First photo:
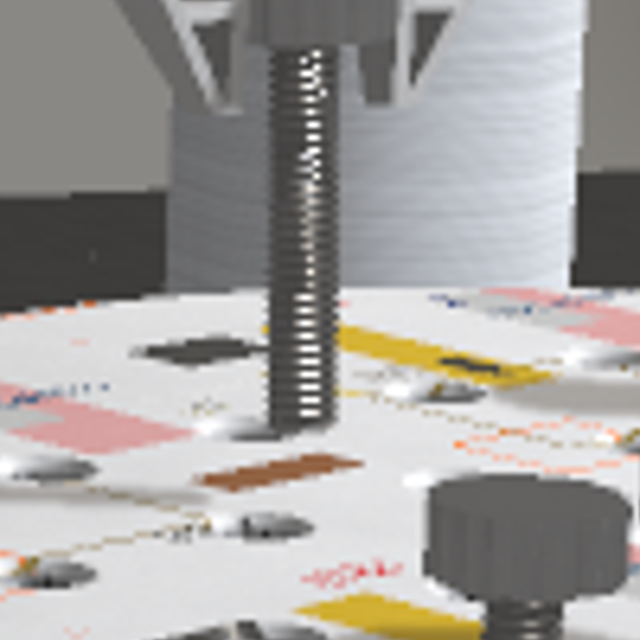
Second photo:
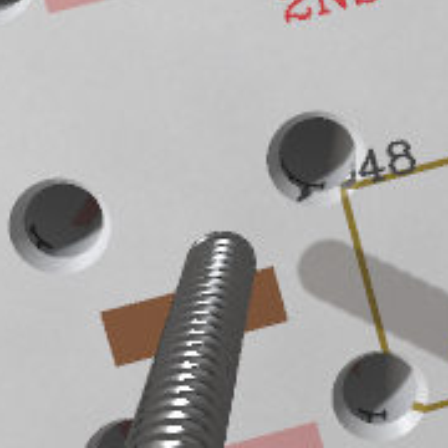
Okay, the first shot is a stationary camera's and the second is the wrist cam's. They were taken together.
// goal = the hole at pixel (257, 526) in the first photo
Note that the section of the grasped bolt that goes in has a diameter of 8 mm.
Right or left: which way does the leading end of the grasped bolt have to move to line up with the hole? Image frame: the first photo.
Left

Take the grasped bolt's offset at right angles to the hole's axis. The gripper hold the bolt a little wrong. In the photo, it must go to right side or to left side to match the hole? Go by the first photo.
Left side

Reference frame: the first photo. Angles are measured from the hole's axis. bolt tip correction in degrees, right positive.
-2.5

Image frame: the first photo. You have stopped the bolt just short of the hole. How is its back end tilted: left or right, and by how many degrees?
Left, 2.5°

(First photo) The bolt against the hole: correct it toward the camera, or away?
toward the camera

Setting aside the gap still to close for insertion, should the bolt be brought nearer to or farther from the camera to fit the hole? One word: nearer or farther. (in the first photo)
nearer
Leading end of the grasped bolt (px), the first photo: (301, 425)
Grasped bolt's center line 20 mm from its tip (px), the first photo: (302, 241)
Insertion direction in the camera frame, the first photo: [-0.07, 0.98, 0.16]
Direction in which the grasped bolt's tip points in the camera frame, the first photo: [-0.03, 0.98, 0.17]
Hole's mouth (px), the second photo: (316, 159)
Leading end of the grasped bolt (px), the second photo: (221, 262)
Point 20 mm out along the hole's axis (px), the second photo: (301, 251)
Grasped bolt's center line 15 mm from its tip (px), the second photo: (198, 356)
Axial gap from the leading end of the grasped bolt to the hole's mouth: 8.3 mm
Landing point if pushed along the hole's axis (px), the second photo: (234, 223)
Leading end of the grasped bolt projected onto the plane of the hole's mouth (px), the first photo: (297, 500)
